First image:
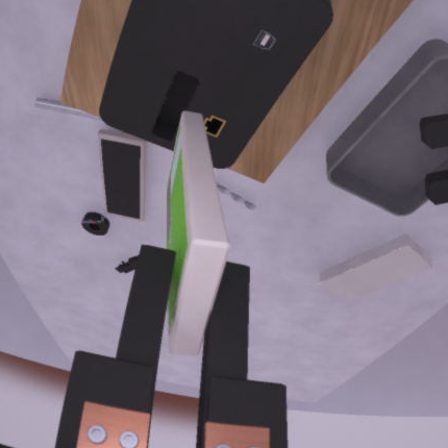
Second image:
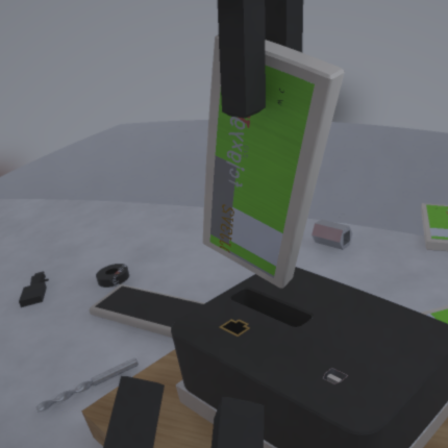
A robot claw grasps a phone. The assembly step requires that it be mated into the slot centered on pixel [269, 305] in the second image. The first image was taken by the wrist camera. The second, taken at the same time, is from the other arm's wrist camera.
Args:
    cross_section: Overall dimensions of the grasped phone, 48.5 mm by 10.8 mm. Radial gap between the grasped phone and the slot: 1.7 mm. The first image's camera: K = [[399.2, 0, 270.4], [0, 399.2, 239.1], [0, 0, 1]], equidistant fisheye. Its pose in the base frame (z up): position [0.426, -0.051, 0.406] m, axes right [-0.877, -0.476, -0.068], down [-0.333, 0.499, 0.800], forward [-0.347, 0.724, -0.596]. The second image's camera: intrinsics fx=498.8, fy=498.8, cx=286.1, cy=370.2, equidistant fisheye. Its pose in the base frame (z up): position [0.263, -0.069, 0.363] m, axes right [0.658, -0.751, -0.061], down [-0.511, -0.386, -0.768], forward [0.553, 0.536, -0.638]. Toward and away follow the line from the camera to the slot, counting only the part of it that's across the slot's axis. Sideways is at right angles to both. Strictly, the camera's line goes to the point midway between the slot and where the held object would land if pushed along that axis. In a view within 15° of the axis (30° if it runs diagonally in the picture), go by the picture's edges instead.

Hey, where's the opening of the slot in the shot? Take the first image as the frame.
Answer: [173, 109]
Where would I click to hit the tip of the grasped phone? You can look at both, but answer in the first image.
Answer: [183, 154]
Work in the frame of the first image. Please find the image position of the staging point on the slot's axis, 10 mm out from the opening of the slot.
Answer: [169, 119]
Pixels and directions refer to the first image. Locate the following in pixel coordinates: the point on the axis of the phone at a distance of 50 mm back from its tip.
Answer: [186, 203]
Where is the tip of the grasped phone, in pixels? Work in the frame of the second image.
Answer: [246, 260]
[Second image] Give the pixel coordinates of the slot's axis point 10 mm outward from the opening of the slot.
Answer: [267, 289]
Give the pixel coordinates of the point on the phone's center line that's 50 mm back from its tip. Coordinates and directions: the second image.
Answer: [257, 180]
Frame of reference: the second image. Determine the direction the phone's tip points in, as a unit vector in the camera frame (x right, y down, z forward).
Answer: [-0.15, 0.51, 0.85]
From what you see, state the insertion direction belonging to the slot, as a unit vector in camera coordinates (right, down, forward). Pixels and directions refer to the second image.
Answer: [0.06, 0.77, 0.64]
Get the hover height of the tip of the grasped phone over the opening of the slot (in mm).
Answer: 34.1 mm
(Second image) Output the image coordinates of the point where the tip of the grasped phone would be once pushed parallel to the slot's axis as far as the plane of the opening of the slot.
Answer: [253, 317]
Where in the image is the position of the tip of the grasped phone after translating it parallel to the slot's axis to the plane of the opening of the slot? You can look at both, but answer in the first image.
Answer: [196, 116]
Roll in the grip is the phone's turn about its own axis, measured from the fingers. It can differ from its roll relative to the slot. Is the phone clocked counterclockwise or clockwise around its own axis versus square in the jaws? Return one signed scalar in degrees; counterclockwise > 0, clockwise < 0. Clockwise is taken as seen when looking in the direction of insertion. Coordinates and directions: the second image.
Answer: +1
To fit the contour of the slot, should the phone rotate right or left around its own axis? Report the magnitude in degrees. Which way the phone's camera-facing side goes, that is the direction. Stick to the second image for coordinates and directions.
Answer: Left, 10°
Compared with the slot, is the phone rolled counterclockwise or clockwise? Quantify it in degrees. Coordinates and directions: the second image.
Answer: Counterclockwise, 10°
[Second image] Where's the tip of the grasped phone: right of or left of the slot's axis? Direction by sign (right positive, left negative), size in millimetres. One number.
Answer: -9.2
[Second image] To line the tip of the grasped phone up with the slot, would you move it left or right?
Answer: Right
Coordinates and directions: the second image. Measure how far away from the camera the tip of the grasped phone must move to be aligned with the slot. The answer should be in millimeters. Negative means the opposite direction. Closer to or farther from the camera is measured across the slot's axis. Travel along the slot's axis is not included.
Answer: +10.5
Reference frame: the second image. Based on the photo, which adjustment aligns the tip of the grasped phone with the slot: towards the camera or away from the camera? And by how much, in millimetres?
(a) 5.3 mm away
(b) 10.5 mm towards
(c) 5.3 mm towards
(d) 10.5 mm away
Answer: d
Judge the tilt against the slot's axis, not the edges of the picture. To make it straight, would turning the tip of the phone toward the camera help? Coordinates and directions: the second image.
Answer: Yes
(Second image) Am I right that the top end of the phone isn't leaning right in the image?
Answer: No
